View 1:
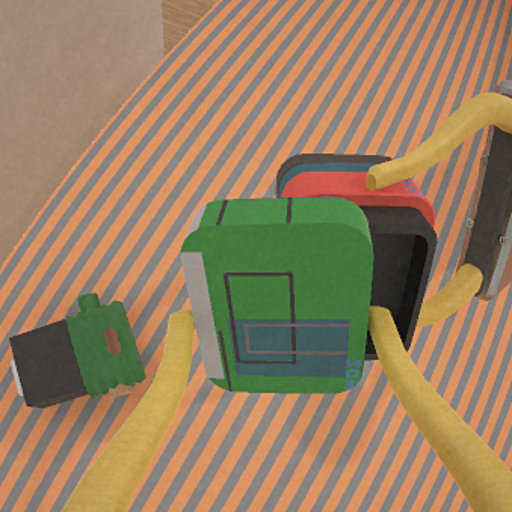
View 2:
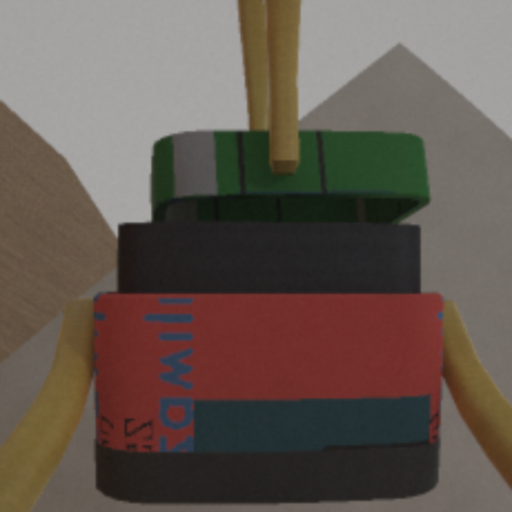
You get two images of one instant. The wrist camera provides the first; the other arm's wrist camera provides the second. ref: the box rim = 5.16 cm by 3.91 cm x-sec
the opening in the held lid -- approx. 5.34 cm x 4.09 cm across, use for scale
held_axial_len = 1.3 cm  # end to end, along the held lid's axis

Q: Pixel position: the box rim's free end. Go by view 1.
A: (364, 299)
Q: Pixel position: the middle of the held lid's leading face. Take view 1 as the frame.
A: (282, 290)
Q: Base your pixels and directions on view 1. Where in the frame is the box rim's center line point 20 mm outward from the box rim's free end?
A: (379, 343)
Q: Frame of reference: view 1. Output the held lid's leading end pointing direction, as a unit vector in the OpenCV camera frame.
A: [0.14, -0.64, 0.75]
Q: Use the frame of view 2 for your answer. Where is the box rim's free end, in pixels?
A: (263, 230)
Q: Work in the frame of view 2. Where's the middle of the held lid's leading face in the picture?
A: (283, 221)
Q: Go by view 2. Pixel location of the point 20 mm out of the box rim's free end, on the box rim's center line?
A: (263, 126)
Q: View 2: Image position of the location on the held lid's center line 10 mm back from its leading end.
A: (280, 178)
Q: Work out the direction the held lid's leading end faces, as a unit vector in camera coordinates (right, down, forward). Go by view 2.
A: [0.04, 0.99, -0.13]
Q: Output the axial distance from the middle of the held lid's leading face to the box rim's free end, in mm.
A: 4.0 mm
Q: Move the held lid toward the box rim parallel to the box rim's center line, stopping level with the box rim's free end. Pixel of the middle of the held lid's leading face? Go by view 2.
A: (283, 238)
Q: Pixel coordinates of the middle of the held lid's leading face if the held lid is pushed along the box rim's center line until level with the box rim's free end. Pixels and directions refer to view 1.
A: (281, 282)
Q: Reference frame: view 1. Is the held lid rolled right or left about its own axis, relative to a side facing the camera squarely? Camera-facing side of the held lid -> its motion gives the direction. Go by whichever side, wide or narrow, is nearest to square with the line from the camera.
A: left
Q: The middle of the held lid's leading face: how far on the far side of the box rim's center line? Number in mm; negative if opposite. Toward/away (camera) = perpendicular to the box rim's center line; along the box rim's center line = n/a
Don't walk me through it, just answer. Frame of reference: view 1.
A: -14.0
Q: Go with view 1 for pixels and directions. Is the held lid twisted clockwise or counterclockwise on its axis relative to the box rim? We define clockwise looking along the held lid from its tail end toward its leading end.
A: counterclockwise
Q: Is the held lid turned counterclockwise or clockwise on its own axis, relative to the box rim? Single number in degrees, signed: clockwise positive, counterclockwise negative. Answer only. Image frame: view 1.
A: -5
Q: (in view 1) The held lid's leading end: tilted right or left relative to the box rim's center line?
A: right
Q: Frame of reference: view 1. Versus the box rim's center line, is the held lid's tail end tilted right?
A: no
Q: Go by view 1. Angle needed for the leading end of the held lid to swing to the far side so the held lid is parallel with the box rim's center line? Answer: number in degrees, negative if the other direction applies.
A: 0
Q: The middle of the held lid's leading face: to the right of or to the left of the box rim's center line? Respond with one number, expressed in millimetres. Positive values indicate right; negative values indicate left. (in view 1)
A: -22.3
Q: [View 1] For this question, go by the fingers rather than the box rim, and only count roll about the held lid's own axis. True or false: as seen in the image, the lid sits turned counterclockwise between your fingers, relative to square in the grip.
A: True
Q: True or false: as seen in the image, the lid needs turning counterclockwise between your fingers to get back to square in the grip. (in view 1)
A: False
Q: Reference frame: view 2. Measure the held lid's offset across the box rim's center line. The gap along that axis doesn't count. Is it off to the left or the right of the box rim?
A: right
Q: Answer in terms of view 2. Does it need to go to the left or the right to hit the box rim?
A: left
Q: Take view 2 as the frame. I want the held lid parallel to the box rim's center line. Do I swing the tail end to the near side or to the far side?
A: near side
